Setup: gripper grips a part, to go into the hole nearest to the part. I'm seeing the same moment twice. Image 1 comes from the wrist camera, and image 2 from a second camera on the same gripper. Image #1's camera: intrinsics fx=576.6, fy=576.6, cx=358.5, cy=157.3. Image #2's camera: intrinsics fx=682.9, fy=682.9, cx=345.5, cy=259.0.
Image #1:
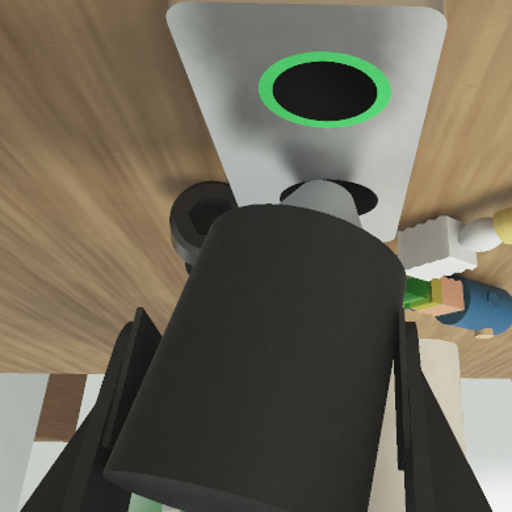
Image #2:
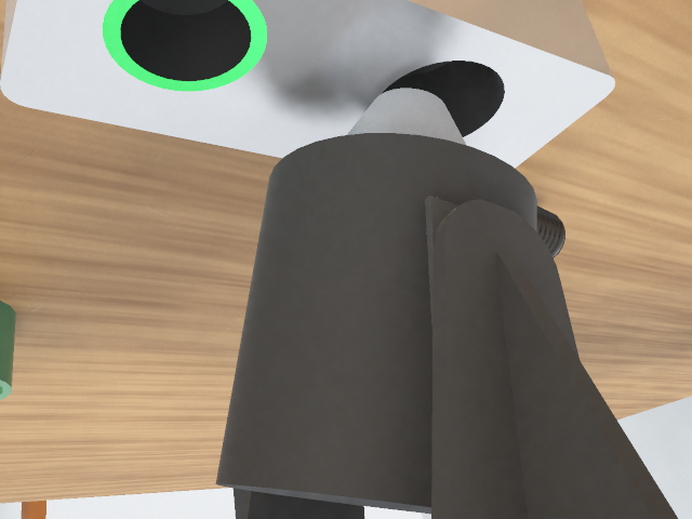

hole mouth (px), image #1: (329, 200)
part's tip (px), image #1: (326, 197)
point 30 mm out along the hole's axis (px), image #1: (325, 324)
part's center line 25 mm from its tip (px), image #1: (297, 293)
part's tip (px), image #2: (409, 110)
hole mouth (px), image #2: (437, 107)
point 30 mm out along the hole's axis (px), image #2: (477, 255)
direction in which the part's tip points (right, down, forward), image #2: [0.12, -0.93, 0.35]
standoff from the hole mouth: 2.0 mm
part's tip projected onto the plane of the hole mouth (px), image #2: (407, 101)
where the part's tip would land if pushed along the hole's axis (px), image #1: (326, 189)
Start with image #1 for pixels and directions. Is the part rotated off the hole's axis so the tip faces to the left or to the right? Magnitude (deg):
12° right
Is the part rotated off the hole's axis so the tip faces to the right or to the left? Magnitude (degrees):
12° right
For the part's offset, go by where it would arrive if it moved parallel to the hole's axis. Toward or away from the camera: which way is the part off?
Toward the camera
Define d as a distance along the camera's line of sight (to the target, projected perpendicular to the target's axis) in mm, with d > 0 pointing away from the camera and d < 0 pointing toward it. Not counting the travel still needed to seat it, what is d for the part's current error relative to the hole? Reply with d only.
-6.6
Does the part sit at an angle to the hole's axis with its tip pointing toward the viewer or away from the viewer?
away
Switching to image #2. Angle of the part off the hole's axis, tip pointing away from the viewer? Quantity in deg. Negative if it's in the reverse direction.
-1
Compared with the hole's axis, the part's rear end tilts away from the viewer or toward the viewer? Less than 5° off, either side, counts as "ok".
ok
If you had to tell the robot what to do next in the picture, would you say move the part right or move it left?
I'd say move it right.
